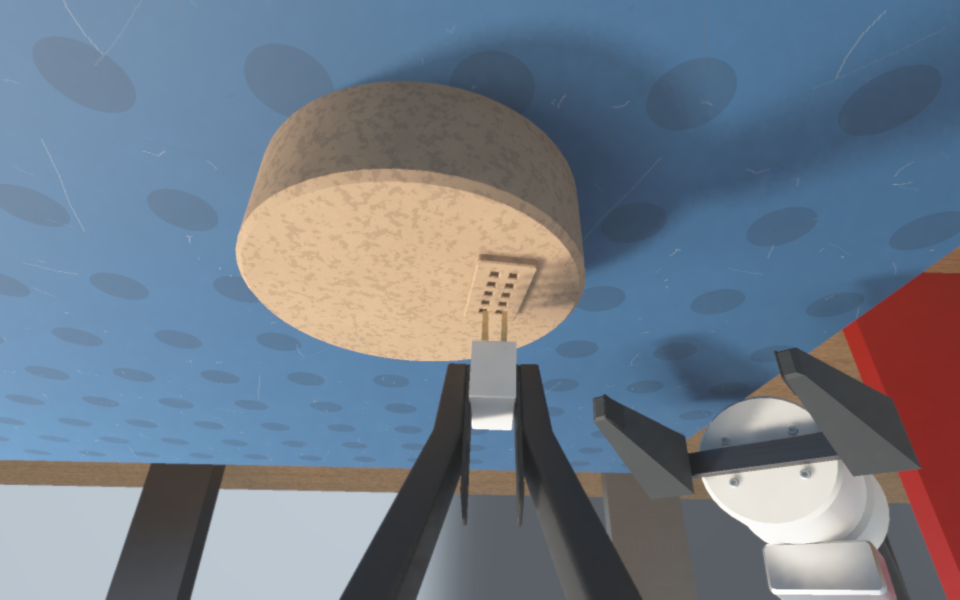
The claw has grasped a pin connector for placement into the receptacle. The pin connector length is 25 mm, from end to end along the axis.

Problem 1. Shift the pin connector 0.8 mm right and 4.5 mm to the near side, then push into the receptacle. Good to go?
No. Turn the pin connector 10 degrees clockwise, as seen from its tail end. Then make that move, and guide it straight in.
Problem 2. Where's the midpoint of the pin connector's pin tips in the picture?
(494, 329)
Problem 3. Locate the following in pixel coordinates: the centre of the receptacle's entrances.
(497, 294)
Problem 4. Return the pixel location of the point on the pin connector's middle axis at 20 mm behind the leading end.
(492, 396)
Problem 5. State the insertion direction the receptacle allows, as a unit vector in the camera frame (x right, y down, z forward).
[0.02, -0.86, 0.51]
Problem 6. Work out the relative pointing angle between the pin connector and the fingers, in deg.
19 degrees
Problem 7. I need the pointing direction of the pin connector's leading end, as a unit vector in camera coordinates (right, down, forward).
[0.04, -0.86, 0.51]
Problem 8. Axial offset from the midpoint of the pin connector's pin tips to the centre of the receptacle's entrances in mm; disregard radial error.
8.8 mm
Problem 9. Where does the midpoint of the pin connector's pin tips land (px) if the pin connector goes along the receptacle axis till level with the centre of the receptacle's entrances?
(494, 302)
